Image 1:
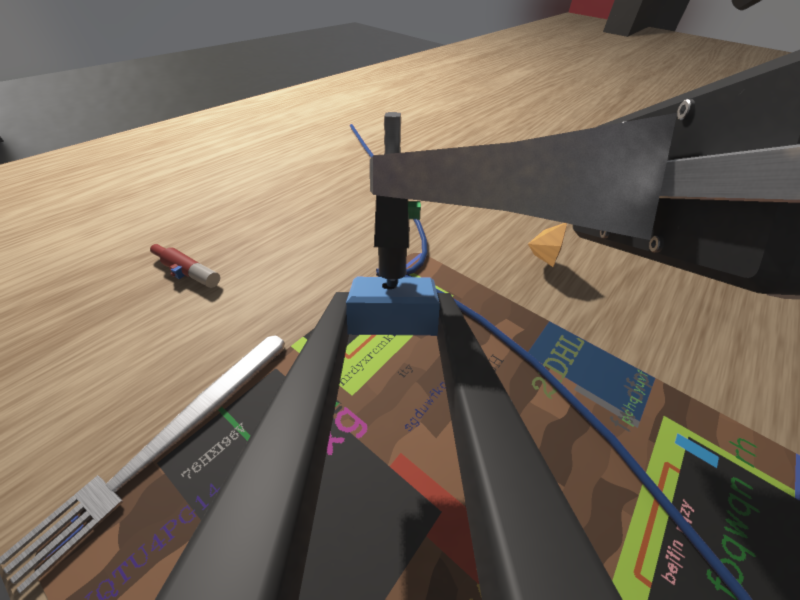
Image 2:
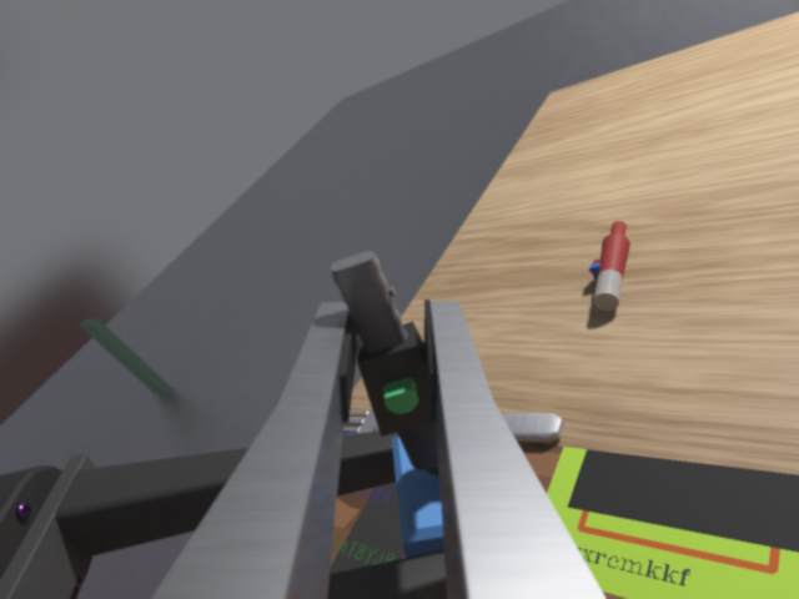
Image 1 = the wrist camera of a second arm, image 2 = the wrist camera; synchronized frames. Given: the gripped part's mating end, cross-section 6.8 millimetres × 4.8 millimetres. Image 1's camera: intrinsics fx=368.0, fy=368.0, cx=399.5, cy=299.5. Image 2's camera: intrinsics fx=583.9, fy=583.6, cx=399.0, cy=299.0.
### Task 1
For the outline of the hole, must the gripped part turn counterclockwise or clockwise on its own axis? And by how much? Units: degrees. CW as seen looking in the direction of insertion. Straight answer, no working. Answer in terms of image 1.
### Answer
counterclockwise, 2°

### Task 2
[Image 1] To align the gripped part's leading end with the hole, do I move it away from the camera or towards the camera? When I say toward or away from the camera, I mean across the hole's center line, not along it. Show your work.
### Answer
Image 1: tip at [392, 283], hole at [389, 285]
Image 2: tip at [438, 466], hole at [445, 466]
Let g be the gap along the axis, d the offset away from image 1's camera, and s the offset to the right in image 1
s ≈ 1.4 mm
In image 1 it looks 1.0 mm out along the axis: 0.93 g + 0.37 d = 1.0
In image 2 it looks -1.8 mm across the axis (right is positive): 1.0 d + 0.06 s = -1.8
Solving: g = 1.8 mm, d = -1.9 mm
Answer: away

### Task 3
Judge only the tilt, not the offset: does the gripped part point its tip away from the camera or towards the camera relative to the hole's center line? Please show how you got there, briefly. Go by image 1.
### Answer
If it were straight, the gripped part would be seen about 69° from end-on
It's seen about 58° from end-on
Its tail end leans 69 - 58 = 11° towards the camera, so its tip points away from the camera
Answer: away
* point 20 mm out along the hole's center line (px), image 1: [389, 238]
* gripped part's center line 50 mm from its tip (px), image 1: [392, 155]
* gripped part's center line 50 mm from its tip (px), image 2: [372, 309]
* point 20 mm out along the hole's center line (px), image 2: [437, 407]
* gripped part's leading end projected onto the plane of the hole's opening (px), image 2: [438, 471]
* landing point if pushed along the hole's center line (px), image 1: [392, 287]

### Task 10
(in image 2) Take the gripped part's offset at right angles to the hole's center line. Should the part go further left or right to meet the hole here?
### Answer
right
